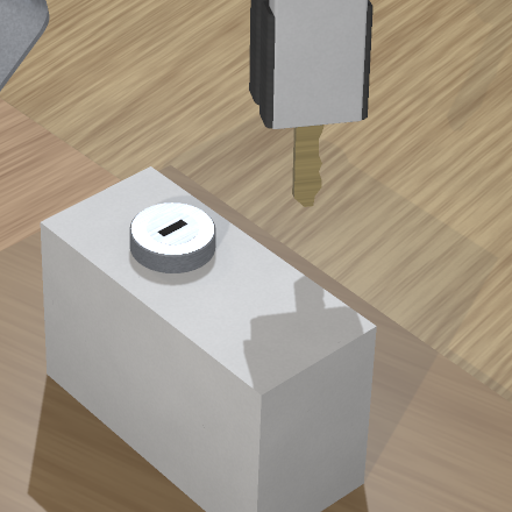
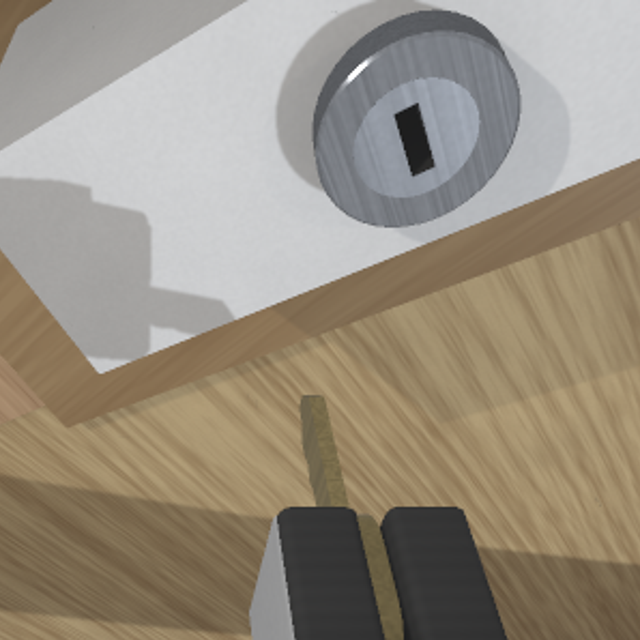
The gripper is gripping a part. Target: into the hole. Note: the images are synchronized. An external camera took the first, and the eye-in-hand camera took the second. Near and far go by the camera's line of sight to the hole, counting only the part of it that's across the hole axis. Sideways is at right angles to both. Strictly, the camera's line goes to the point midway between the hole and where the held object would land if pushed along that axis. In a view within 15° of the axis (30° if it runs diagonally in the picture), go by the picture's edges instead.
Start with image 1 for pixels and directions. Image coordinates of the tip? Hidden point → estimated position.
(307, 204)

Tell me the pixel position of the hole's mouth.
(172, 228)

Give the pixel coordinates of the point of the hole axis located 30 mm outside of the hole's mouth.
(173, 135)

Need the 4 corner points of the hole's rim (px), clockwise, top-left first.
(157, 232), (181, 219), (188, 224), (163, 237)

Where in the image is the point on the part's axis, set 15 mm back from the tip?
(309, 154)

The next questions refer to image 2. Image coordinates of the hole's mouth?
(415, 141)

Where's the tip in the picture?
(308, 401)

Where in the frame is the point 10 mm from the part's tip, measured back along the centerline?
(318, 452)

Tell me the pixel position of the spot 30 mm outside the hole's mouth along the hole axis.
(463, 301)

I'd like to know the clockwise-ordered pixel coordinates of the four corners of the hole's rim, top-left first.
(393, 114), (418, 102), (435, 166), (412, 177)

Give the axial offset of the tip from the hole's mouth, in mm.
8

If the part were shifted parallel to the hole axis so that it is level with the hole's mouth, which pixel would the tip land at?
(304, 362)

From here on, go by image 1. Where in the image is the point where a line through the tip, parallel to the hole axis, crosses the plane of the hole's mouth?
(306, 229)

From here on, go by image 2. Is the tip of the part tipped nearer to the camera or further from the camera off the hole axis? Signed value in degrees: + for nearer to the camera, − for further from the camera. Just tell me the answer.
+2

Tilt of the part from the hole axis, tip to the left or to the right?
left

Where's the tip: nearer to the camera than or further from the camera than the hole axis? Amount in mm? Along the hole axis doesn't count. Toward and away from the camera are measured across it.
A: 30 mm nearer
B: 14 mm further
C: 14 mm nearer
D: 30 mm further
D

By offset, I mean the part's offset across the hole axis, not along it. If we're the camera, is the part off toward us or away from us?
away from us

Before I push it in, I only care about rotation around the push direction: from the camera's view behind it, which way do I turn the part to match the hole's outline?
Counterclockwise

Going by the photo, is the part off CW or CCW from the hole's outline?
It's off 30° CW.

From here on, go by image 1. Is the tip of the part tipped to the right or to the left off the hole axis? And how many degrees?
1° right

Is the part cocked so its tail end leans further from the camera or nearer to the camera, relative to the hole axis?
further

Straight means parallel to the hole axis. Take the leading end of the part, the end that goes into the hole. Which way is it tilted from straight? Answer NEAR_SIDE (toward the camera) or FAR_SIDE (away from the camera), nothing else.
NEAR_SIDE
